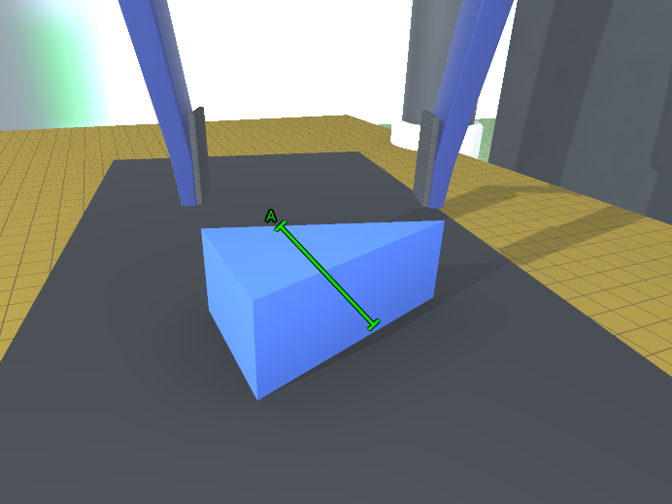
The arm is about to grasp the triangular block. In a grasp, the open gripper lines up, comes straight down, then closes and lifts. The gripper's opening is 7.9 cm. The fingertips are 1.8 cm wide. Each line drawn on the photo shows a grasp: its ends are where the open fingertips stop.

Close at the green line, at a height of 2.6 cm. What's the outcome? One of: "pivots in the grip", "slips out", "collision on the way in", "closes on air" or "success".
success
